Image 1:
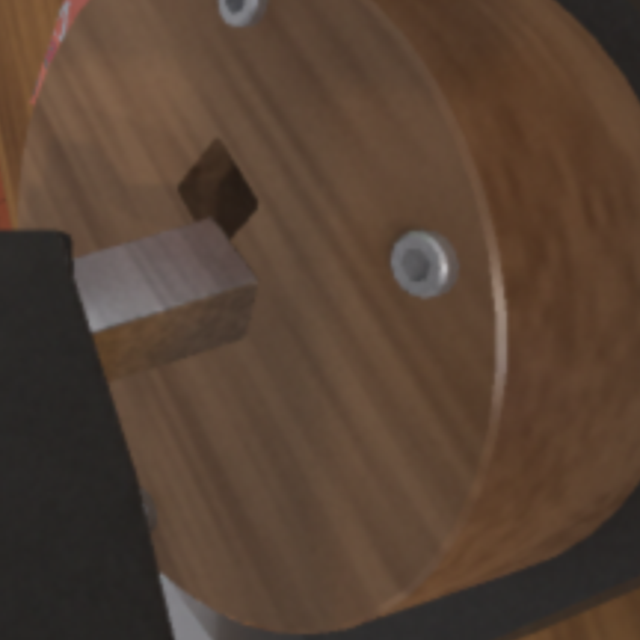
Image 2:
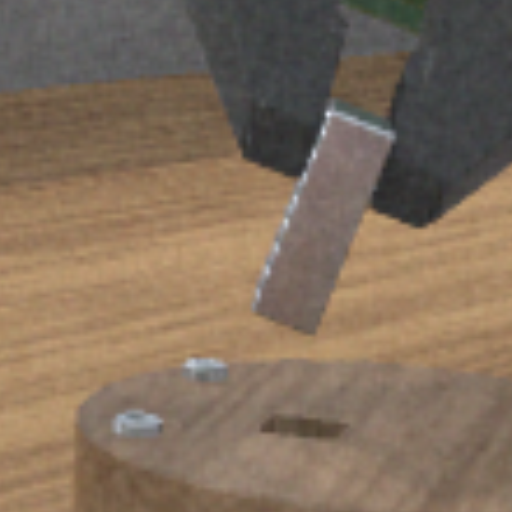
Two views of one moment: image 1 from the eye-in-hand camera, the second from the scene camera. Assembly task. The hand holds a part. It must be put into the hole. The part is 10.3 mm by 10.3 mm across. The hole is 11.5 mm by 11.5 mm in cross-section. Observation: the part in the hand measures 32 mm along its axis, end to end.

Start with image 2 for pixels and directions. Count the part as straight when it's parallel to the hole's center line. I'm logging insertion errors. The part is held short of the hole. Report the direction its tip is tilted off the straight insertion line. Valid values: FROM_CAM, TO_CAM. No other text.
FROM_CAM

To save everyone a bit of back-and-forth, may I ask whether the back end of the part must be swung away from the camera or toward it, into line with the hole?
Away

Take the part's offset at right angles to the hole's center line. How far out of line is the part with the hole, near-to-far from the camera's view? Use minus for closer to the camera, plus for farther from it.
+17.3 mm

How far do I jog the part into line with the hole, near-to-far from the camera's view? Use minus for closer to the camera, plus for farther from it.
-17.3 mm

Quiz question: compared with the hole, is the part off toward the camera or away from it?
Away from it

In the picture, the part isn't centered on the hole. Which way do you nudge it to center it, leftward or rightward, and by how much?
Rightward, 4.4 mm

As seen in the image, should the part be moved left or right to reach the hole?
Right

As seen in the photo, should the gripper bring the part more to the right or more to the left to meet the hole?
It should bring it more to the right.

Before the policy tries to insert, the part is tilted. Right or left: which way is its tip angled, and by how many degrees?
Left, 18 degrees

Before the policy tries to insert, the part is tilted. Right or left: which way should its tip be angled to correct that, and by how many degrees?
Right, 18 degrees
